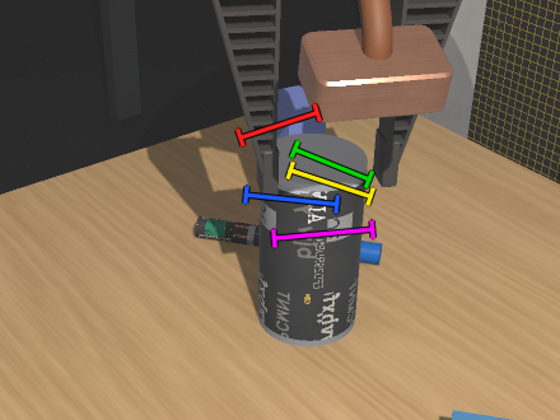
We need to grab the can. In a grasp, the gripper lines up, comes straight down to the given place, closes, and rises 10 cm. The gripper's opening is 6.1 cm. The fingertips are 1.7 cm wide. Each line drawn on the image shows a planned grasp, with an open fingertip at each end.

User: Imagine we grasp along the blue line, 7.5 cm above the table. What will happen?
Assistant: A finger hits the can on the way in.
